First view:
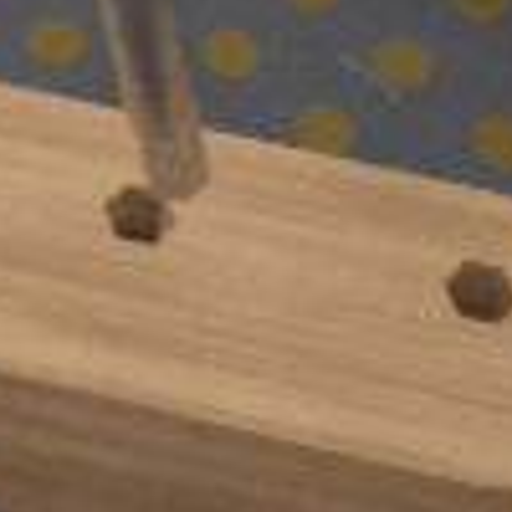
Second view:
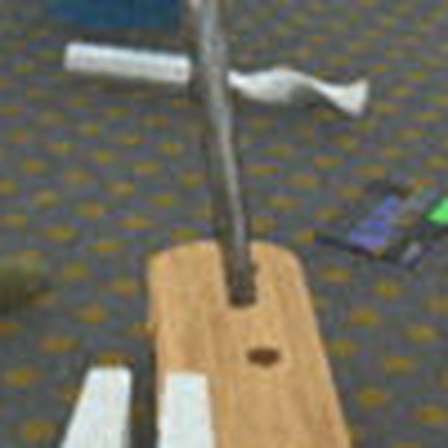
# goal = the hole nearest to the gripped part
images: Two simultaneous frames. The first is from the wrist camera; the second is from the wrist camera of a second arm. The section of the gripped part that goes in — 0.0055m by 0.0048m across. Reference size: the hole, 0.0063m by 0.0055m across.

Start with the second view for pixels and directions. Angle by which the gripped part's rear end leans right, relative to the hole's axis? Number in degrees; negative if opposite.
-8
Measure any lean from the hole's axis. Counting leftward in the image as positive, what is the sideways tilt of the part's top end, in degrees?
8°
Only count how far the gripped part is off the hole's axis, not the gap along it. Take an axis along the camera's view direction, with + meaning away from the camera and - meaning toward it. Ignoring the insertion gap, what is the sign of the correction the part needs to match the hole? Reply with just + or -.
+
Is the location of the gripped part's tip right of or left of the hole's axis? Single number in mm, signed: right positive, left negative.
-3.3
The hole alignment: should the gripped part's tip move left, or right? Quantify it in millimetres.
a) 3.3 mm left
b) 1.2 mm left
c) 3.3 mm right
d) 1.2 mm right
c
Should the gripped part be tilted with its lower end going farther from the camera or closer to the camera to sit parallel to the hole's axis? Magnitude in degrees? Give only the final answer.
11° farther
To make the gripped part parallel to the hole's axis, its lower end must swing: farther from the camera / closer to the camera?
farther
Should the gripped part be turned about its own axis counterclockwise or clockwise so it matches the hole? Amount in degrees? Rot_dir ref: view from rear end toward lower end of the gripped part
2° counterclockwise
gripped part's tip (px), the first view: (176, 176)
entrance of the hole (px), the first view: (140, 214)
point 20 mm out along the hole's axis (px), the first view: (167, 73)
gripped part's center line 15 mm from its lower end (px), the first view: (155, 76)
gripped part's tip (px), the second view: (243, 303)
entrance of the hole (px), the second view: (263, 356)
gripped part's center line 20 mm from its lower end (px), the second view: (225, 179)
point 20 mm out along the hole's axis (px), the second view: (264, 249)
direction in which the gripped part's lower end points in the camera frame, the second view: [0.11, 0.91, 0.40]
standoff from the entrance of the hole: 11.8 mm
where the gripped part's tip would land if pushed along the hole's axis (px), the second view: (243, 366)
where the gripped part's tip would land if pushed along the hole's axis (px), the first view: (159, 256)
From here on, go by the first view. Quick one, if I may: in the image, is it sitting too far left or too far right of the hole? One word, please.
right
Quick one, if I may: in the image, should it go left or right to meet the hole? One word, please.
left
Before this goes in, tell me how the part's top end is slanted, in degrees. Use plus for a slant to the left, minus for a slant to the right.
+12°
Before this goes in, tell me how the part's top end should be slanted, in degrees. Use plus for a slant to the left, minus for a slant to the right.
-12°
